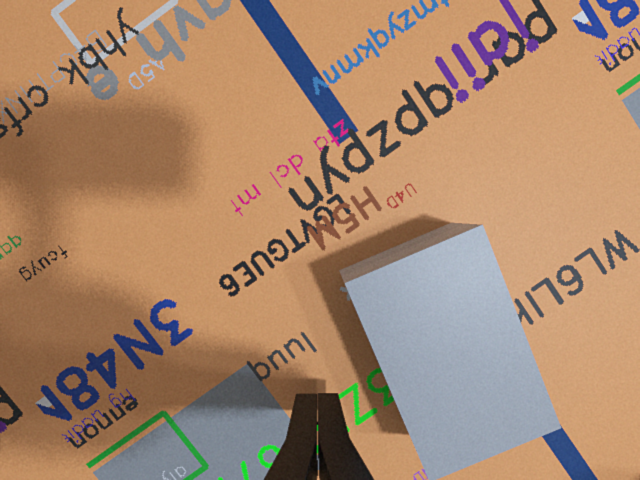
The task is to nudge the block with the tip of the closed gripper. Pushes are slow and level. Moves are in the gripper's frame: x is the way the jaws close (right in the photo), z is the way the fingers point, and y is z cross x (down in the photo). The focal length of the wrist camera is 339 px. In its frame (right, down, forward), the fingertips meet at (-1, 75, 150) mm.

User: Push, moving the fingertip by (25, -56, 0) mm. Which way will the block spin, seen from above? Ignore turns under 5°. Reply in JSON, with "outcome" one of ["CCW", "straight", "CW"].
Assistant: {"outcome": "CW"}

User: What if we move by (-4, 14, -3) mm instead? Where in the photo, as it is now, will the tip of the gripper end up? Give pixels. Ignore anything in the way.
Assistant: (308, 443)

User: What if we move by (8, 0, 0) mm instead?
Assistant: (336, 408)
